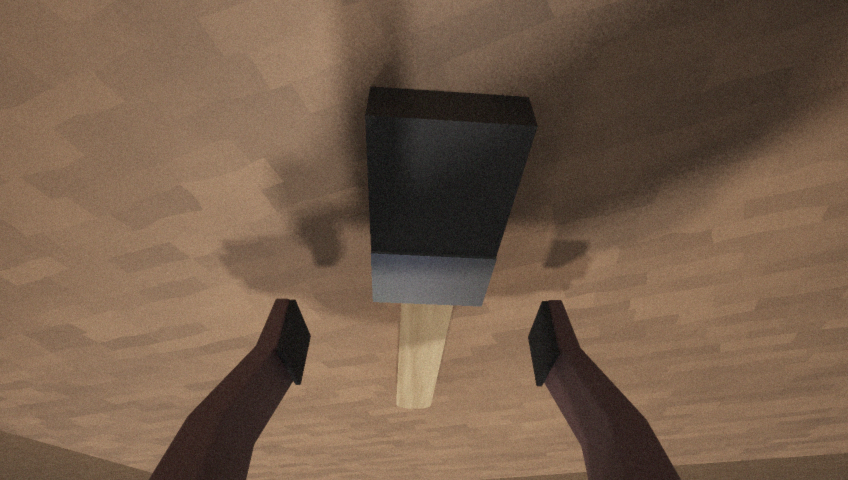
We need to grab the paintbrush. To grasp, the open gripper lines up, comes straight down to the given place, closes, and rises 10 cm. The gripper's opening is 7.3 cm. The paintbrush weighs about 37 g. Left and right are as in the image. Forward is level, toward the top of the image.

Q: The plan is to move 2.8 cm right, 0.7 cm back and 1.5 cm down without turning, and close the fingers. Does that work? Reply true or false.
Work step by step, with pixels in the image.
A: Open fingertips: [396, 292] and [602, 293]
Their height above the table: 0.7 cm
Way in: a finger hits the paintbrush at [390, 302].
Answer: false

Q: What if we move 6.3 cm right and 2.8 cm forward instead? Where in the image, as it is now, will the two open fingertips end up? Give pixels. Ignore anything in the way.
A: [515, 265] and [789, 267]

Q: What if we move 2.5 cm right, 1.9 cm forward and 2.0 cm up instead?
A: [370, 347] and [660, 349]
